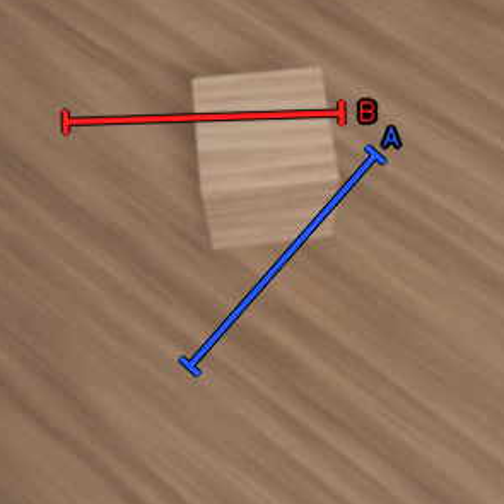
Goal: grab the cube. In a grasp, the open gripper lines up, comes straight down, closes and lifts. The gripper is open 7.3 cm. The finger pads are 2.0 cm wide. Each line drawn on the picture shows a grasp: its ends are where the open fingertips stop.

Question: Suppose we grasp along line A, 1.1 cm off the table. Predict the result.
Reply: A finger catches its edge, and pushes it aside.
